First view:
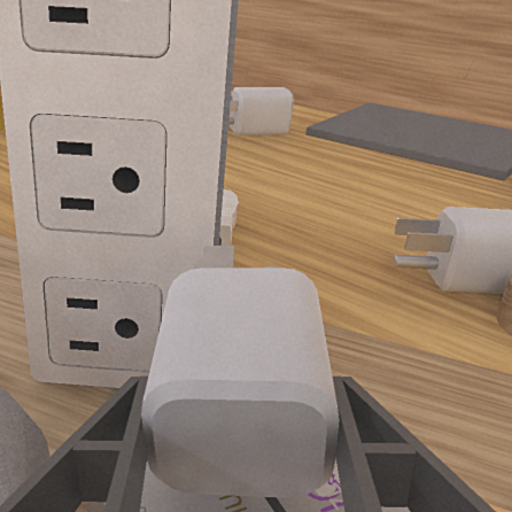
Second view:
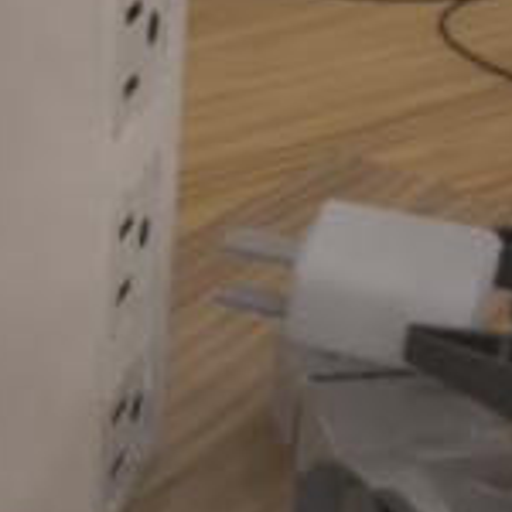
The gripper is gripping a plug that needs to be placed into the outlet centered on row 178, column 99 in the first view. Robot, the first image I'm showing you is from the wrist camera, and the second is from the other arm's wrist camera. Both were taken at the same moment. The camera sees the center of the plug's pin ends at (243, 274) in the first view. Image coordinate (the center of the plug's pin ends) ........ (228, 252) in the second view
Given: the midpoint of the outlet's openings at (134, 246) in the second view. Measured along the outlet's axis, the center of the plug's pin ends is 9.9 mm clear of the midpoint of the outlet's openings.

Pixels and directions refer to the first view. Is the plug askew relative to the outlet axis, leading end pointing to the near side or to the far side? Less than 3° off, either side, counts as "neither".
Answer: neither

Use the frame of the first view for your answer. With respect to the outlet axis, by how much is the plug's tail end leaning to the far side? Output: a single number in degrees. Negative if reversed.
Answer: +1.5

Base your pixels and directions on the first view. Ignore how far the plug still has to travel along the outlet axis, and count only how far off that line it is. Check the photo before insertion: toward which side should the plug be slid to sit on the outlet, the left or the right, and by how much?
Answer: The left, 35 mm

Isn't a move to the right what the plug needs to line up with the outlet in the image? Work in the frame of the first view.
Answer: No

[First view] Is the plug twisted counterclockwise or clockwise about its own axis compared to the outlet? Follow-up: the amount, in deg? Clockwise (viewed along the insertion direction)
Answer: counterclockwise, 5.7°

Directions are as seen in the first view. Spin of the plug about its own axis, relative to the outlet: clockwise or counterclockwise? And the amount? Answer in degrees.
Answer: counterclockwise, 5.7°

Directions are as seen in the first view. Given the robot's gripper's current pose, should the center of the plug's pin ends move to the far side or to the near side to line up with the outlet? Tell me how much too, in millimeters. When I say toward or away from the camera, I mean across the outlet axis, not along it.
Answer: near side, 10 mm

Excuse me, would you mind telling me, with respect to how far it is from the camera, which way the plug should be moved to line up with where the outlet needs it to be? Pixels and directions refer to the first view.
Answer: Nearer the camera
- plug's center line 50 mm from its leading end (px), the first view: (238, 446)
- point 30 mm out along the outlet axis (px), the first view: (66, 236)
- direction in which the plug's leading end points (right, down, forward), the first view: [0.10, -0.51, 0.86]
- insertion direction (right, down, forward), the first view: [0.07, -0.49, 0.87]
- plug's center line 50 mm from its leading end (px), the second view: (482, 307)
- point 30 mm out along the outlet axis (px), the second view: (299, 277)
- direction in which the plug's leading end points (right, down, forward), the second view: [-0.92, -0.21, 0.34]
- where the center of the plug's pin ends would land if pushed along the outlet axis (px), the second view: (181, 243)
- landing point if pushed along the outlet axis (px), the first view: (243, 253)

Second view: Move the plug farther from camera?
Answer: No
